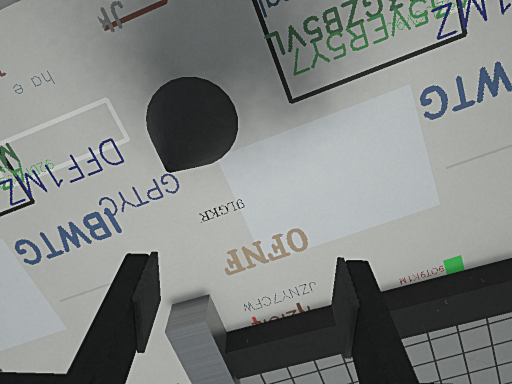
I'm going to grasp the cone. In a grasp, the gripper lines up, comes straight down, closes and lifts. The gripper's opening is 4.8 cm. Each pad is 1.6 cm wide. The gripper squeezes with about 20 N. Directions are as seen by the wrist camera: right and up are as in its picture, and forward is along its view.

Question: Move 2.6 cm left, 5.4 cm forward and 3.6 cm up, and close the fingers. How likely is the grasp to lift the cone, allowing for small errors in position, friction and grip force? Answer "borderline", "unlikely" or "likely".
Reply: likely
